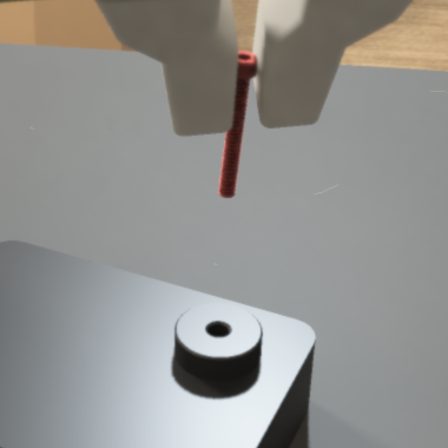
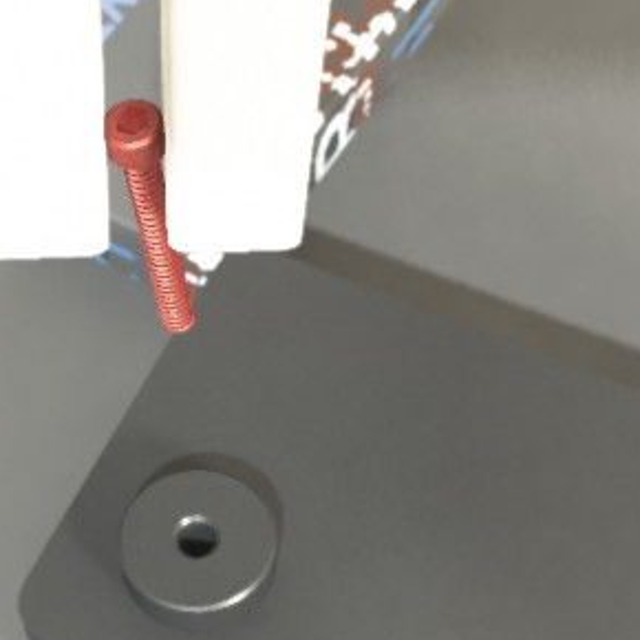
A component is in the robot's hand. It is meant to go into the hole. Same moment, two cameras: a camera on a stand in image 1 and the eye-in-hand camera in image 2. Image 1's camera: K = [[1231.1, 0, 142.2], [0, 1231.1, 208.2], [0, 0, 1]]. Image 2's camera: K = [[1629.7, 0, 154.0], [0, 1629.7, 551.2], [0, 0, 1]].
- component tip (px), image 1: (226, 194)
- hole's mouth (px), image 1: (218, 329)
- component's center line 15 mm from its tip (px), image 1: (236, 117)
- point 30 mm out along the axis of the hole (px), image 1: (223, 197)
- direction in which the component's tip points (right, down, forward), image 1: [-0.07, 0.83, 0.55]
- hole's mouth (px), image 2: (196, 537)
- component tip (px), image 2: (178, 319)
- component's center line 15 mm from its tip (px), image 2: (153, 214)
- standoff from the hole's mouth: 33.8 mm
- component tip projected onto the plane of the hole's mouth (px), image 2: (196, 498)
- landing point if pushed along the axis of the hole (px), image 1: (220, 344)
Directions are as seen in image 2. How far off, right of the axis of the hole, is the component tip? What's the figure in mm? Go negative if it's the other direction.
0.5
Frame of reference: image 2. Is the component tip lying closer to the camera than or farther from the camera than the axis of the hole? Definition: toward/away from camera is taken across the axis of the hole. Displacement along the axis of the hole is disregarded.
farther
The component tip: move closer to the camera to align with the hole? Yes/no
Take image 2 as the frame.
yes
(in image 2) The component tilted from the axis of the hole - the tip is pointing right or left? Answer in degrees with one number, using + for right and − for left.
4.2
